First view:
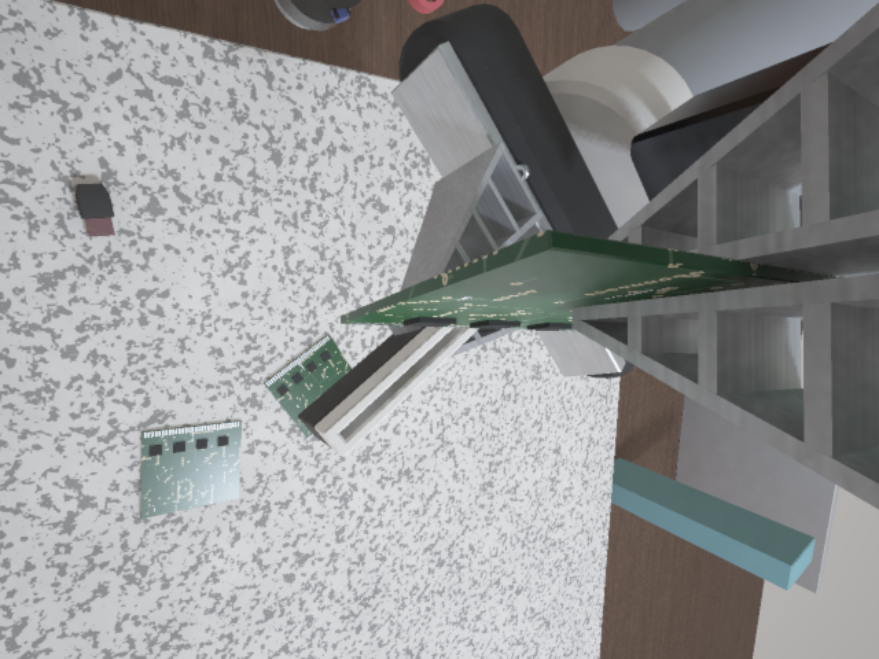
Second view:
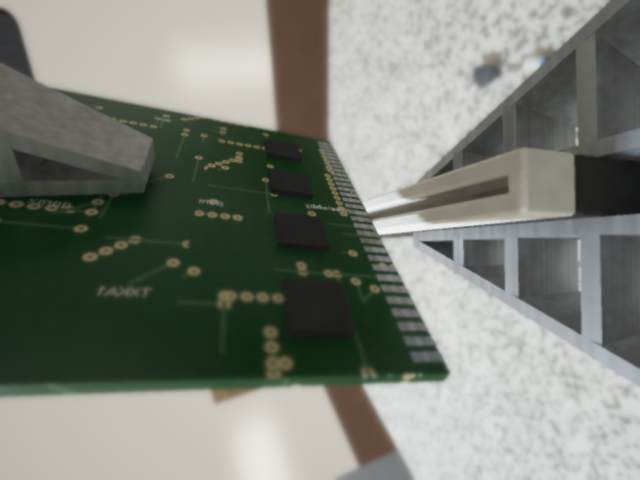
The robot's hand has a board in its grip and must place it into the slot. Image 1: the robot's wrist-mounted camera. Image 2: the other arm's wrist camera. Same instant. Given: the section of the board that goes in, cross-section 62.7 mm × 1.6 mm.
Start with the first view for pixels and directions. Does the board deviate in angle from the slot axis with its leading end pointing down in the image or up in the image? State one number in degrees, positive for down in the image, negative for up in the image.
4
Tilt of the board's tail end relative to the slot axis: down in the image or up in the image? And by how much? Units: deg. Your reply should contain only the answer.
Up, 4 degrees
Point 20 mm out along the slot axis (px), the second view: (273, 209)
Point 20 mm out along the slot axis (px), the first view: (502, 338)
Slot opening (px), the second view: (373, 213)
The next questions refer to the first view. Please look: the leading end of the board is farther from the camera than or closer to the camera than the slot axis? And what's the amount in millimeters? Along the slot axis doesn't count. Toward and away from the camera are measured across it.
Farther, 5.2 mm
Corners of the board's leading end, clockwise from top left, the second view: (332, 143), (447, 364), (440, 372), (330, 149)
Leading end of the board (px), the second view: (365, 213)
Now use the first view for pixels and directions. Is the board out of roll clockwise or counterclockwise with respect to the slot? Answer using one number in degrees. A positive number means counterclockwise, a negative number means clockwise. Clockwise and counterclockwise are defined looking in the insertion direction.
-40
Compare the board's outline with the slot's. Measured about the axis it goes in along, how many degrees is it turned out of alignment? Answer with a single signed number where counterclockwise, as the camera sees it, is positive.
-40 degrees
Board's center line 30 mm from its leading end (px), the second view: (185, 190)
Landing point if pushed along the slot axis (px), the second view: (388, 214)
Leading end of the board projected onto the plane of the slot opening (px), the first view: (467, 325)
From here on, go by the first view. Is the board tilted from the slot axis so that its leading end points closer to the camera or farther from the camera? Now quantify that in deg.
Farther, 3 degrees
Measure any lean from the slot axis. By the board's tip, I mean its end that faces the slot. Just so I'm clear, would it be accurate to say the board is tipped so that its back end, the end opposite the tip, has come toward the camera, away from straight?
Yes
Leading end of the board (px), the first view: (478, 325)
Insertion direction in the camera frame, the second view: [0.95, 0.01, 0.30]
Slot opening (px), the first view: (448, 338)
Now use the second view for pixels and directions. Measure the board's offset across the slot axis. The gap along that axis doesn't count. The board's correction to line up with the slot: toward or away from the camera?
Away
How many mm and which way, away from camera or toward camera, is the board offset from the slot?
5.9 mm toward the camera.
